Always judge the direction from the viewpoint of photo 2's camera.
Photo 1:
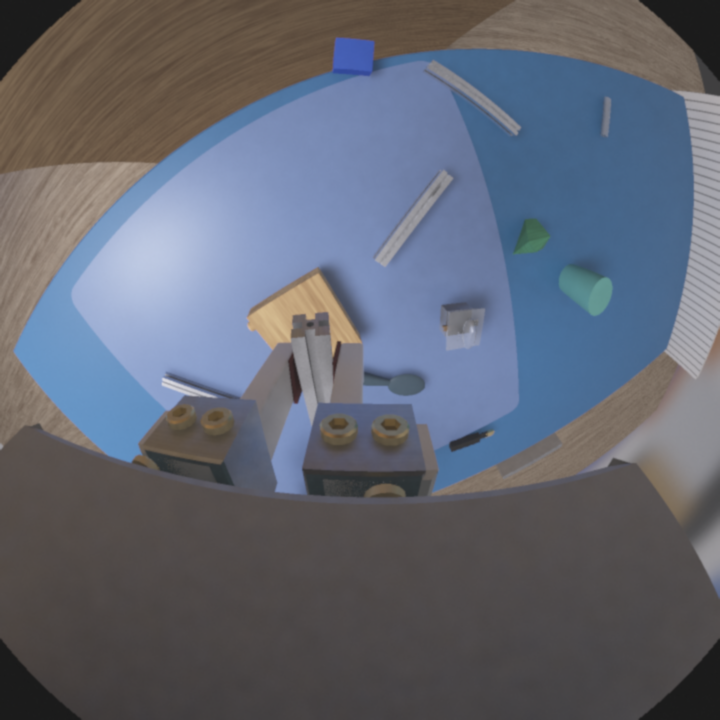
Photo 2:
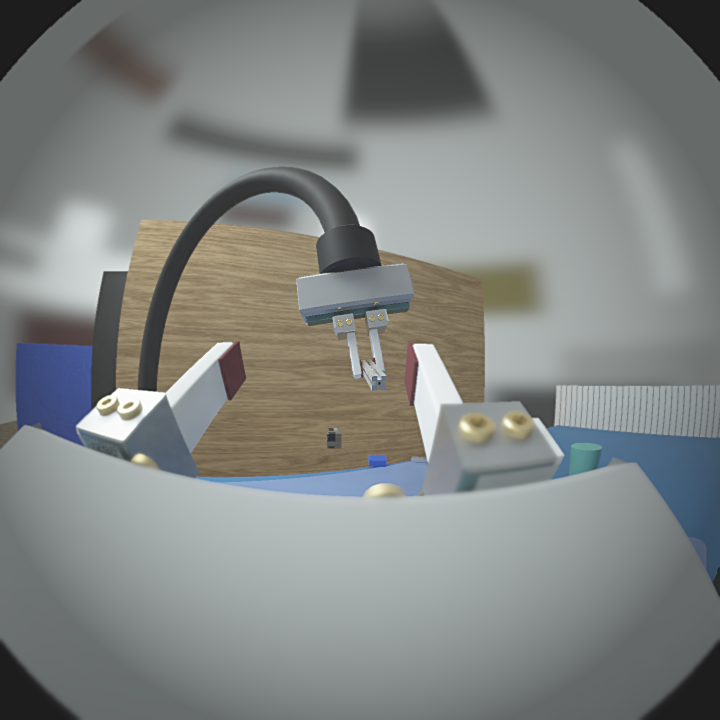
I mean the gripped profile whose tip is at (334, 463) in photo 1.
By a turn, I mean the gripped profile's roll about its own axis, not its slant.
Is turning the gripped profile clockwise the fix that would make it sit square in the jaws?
No
